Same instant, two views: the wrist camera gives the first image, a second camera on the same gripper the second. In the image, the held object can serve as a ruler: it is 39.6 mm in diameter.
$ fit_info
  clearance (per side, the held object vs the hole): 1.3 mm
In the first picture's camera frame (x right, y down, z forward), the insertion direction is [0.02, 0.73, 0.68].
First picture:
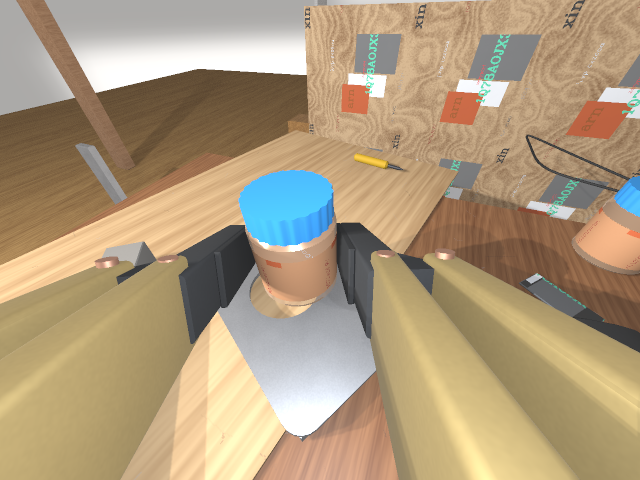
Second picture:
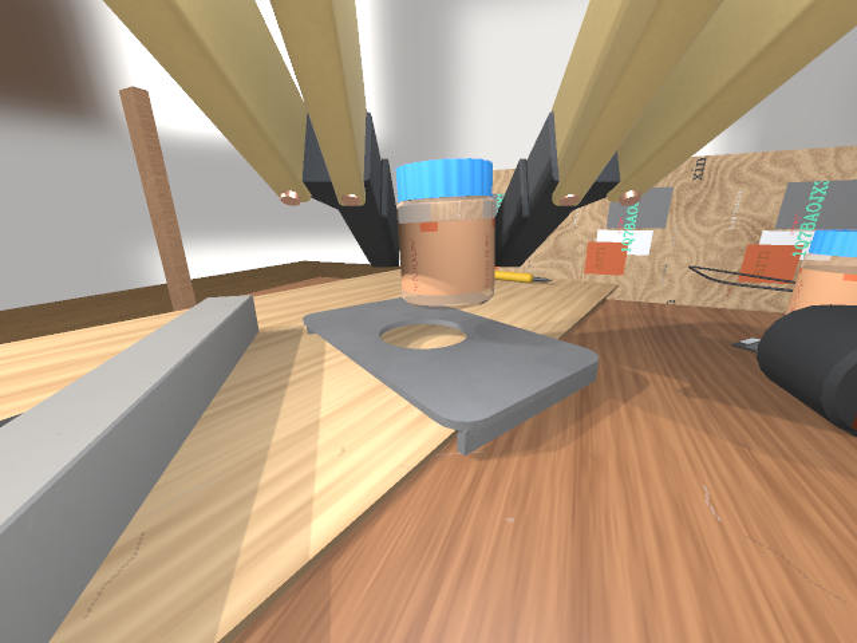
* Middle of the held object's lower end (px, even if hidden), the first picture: (300, 276)
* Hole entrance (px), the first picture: (284, 287)
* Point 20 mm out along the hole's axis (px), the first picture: (280, 265)
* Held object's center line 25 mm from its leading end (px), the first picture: (294, 243)
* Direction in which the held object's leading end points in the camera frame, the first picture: [0.06, 0.74, 0.68]
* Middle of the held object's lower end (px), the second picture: (448, 298)
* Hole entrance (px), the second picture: (423, 332)
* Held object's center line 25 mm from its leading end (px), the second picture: (446, 240)
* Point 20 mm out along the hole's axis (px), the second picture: (423, 290)
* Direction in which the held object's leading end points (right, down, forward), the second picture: [0.05, 0.95, 0.30]
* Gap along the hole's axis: 17.6 mm
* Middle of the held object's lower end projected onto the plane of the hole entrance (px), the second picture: (448, 336)
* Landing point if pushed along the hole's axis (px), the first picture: (302, 295)

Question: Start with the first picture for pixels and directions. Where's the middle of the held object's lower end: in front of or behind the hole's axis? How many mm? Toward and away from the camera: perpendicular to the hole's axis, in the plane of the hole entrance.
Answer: 8.3 mm in front

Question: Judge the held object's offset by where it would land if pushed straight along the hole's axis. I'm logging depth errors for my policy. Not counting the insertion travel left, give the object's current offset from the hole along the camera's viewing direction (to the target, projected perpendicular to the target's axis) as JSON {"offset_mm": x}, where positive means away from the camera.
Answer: {"offset_mm": -8.3}

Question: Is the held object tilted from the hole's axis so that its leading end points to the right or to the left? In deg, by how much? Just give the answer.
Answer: 2 deg right

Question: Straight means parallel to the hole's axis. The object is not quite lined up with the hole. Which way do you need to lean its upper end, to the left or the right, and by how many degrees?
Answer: To the right, 2°
